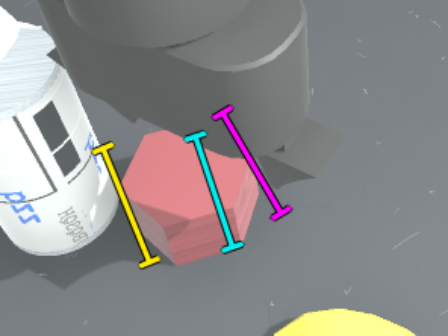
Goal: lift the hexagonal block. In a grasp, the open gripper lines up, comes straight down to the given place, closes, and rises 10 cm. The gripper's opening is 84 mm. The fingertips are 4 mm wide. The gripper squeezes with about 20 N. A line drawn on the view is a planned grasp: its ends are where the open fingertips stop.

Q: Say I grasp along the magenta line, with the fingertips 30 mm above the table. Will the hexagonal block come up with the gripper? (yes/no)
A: no
